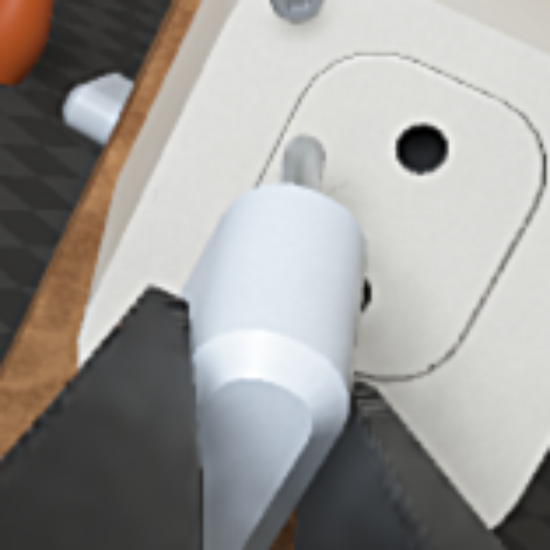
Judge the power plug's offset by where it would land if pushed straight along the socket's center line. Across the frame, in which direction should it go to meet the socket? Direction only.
right
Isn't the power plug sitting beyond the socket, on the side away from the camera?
No
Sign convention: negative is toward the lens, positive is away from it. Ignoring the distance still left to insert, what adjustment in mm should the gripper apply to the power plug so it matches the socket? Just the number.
4
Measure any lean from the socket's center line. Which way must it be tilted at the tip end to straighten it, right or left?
left
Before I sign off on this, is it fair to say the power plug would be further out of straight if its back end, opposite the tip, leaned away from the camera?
Yes
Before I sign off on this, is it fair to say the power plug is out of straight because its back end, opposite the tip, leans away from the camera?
Yes
